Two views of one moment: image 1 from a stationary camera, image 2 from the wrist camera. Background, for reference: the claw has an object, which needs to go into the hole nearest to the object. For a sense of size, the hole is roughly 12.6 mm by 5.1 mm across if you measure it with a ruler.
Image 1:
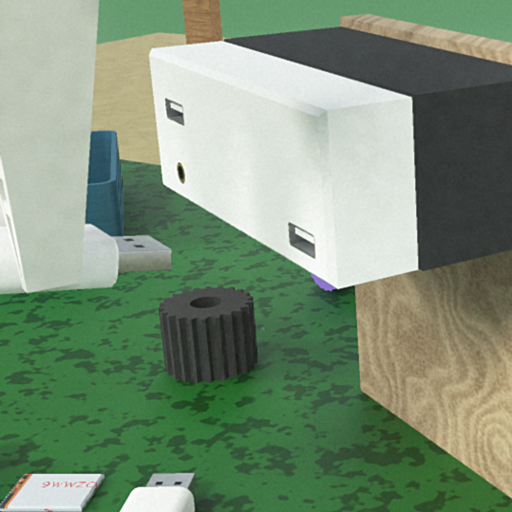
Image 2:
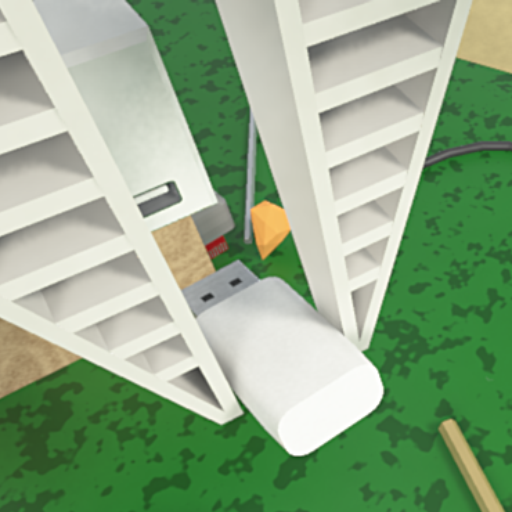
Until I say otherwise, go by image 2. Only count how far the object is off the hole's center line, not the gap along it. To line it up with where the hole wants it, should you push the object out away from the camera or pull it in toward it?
Push out
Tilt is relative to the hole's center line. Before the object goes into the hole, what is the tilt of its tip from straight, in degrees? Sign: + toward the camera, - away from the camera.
-10°
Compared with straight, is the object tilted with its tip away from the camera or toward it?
It's tilted with its tip away from the camera.
